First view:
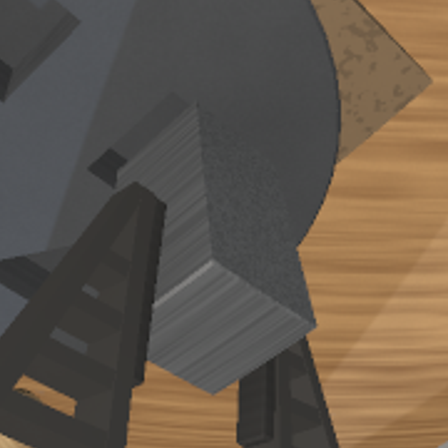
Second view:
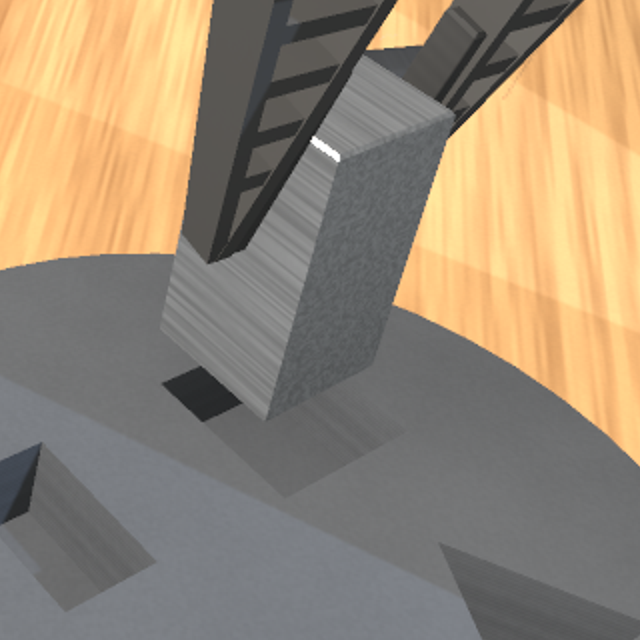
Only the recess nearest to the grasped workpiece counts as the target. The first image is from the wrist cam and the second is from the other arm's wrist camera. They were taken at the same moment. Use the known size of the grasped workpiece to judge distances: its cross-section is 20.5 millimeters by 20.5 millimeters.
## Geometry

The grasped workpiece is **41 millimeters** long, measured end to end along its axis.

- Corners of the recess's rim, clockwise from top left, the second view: [160, 383], [283, 329], [407, 431], [285, 498]
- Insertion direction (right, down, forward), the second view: [-0.16, 0.82, 0.55]
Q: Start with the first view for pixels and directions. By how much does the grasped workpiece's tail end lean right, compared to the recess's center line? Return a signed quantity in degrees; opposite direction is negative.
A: -1
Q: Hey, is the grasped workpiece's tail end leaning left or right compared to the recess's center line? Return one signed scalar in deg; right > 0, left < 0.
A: -1
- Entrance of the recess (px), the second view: [283, 407]
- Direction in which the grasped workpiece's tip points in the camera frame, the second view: [-0.13, 0.81, 0.58]
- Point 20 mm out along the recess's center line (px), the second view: [321, 292]
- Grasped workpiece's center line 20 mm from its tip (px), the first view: [203, 239]
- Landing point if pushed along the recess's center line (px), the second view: [255, 383]
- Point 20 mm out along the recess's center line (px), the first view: [180, 235]
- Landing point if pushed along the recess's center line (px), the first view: [194, 148]
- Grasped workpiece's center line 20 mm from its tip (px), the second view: [297, 232]
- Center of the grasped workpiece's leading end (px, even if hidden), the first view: [196, 167]
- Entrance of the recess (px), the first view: [174, 166]
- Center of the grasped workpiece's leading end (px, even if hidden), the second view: [265, 349]
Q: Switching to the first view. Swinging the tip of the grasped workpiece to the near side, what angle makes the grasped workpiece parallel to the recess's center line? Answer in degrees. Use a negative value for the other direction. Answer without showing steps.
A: 2
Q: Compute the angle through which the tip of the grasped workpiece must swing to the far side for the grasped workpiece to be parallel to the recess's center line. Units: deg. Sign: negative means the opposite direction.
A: -2
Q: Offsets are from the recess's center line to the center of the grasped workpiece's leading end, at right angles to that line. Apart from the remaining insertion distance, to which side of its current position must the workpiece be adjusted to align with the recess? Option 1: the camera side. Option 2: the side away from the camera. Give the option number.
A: 2
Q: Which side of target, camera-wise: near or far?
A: Near.
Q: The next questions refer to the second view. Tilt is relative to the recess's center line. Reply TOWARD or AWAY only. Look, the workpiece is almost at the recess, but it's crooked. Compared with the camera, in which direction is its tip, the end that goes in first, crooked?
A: AWAY
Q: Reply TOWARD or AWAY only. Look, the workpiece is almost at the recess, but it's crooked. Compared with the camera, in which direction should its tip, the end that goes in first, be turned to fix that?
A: TOWARD
